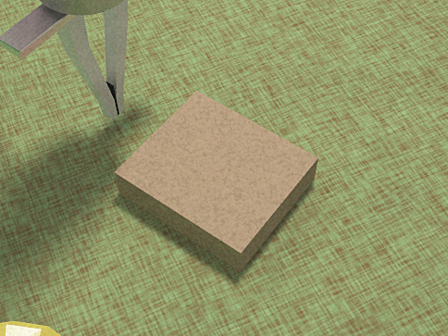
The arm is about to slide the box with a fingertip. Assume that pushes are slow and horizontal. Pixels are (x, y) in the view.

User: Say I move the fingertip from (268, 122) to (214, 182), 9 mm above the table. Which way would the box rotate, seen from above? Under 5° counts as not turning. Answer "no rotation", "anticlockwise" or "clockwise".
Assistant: no rotation
